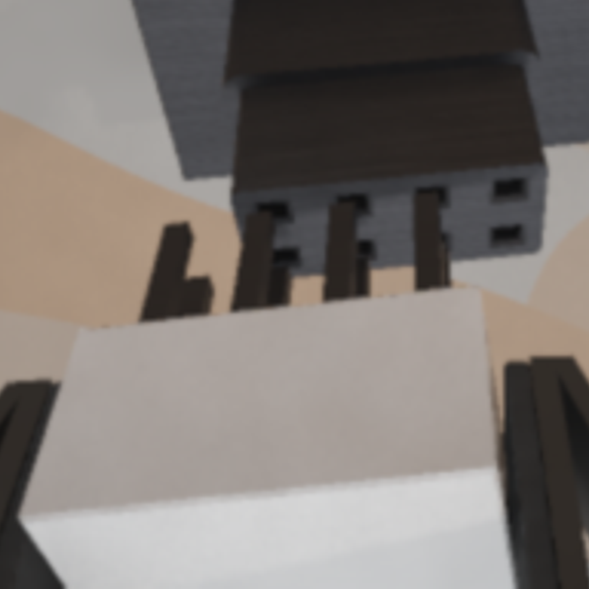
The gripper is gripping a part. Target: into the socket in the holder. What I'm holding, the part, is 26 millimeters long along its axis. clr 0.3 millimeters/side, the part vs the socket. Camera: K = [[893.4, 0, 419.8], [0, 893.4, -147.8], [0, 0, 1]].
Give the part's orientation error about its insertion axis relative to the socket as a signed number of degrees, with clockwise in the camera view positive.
-5.9°

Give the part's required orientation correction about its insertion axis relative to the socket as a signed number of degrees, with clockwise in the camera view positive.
5.9°

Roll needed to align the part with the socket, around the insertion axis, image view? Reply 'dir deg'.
cw 5.9

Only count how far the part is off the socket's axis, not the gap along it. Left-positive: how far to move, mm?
-8.4 mm

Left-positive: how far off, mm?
8.4 mm

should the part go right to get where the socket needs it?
yes

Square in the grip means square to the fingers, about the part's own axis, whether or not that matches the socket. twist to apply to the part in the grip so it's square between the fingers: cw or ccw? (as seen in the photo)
cw

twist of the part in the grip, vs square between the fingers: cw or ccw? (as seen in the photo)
ccw

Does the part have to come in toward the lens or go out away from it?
out

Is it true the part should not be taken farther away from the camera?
No

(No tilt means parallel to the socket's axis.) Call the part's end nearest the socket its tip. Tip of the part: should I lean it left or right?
Left.

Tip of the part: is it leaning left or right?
Right.

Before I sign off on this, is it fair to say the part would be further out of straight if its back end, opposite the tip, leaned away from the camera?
No

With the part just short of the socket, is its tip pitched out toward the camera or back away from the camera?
Back away from the camera

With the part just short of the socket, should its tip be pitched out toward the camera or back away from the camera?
Out toward the camera
